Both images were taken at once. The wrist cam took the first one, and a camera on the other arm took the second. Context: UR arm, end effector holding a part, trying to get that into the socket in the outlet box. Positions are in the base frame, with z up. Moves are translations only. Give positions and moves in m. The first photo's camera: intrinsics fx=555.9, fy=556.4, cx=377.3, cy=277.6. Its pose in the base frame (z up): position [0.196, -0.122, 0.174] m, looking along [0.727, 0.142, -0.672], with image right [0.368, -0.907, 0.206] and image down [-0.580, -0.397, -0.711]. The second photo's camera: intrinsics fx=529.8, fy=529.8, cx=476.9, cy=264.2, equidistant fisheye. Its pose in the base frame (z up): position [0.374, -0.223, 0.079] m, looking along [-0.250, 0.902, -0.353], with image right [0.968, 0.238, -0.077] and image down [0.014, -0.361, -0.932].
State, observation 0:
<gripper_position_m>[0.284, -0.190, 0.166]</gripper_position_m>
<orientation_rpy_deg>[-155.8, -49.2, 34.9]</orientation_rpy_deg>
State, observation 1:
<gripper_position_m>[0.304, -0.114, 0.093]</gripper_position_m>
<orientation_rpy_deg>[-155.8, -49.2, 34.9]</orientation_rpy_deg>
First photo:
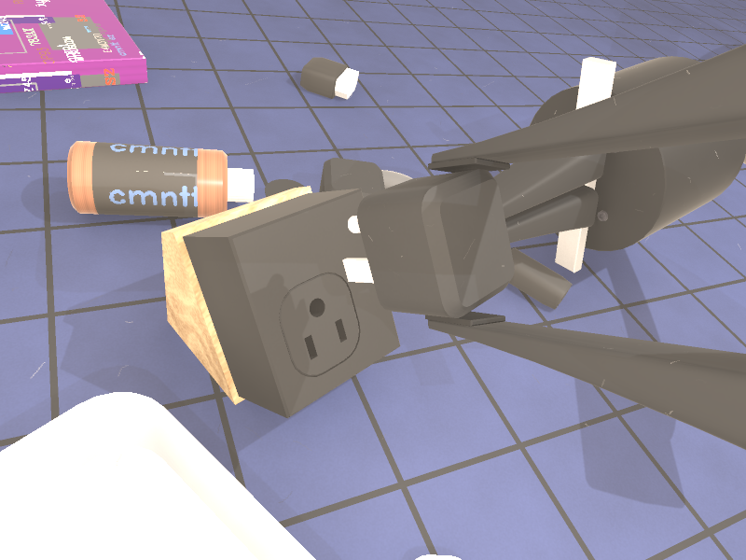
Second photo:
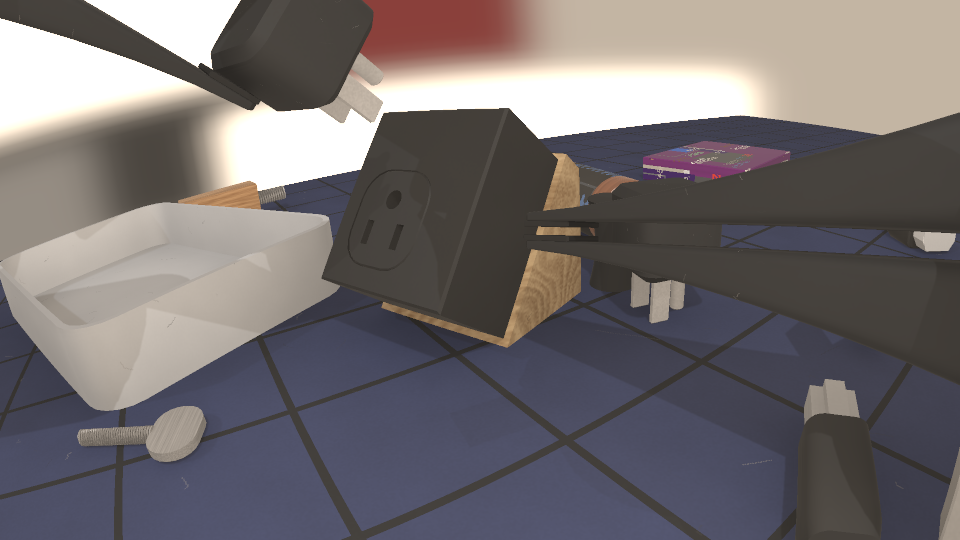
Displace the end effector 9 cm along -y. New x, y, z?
[0.304, -0.204, 0.093]
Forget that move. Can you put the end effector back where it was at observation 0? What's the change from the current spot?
[-0.020, -0.076, 0.073]
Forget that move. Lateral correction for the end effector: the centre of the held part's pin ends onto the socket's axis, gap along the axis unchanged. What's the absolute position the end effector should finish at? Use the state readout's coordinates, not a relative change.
[0.294, -0.127, 0.072]
